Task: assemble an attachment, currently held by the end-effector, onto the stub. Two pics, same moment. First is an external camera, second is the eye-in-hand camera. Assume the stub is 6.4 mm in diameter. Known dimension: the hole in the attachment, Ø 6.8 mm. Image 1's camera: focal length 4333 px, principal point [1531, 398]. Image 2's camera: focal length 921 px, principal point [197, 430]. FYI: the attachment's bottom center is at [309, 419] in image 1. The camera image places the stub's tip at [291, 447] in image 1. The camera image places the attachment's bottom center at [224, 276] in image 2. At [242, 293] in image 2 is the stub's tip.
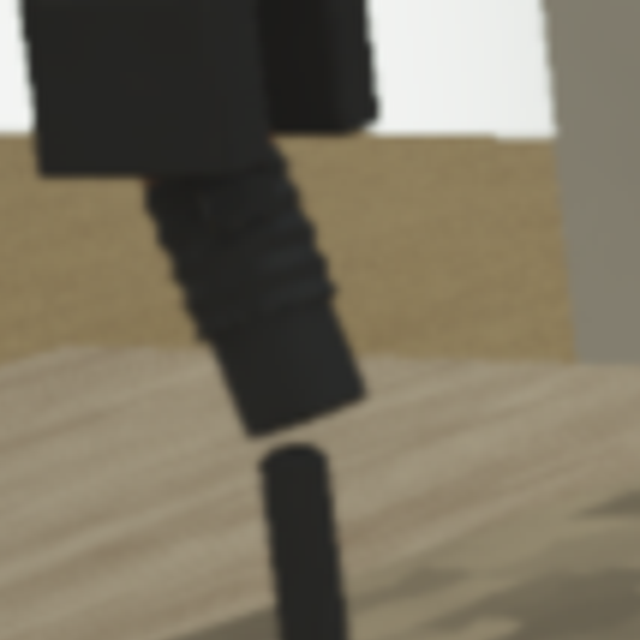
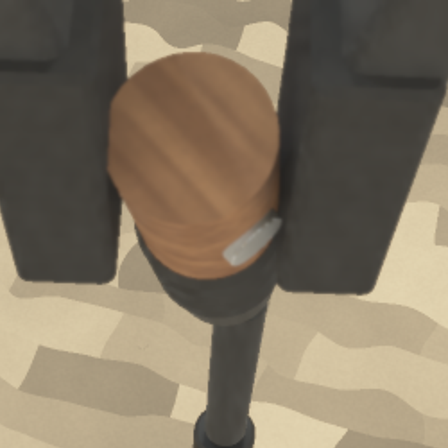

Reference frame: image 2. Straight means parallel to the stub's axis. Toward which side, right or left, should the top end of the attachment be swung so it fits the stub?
right
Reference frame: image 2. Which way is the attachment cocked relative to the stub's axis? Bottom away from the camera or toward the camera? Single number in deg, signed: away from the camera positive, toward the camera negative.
20
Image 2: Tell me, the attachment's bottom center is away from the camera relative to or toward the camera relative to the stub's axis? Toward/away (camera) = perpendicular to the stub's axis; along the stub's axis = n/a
away
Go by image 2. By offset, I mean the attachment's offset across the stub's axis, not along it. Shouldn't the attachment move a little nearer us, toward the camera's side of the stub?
Yes
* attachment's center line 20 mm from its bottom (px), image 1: [229, 217]
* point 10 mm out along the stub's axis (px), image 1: [278, 340]
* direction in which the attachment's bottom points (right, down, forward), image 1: [0.36, 0.93, 0.03]
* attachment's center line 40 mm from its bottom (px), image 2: [191, 143]
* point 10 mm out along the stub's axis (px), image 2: [248, 242]
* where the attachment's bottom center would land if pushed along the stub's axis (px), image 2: [223, 286]
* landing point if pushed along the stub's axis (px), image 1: [311, 441]
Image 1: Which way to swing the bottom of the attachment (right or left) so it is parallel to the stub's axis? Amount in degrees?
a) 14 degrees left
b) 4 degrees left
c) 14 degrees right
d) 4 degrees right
a
